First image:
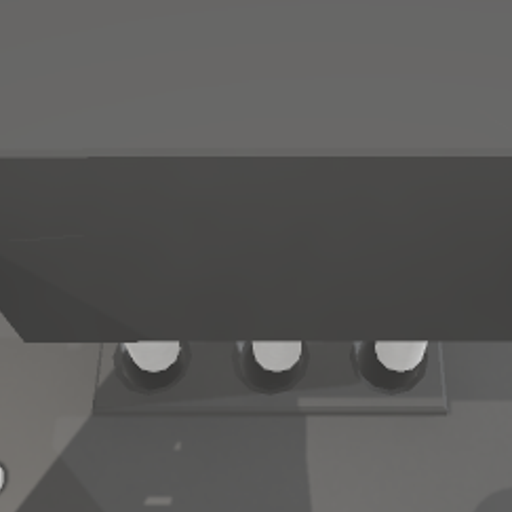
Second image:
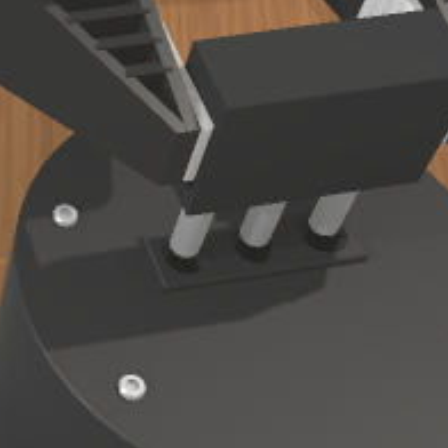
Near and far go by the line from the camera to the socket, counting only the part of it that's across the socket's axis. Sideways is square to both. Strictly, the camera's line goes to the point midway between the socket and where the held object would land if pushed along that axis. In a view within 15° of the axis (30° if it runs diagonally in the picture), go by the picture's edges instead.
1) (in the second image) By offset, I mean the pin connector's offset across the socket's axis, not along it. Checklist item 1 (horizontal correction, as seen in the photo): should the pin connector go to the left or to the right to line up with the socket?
Right

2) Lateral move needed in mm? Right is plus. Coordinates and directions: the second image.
1 mm

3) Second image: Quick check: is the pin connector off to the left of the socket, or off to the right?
It's off to the left.
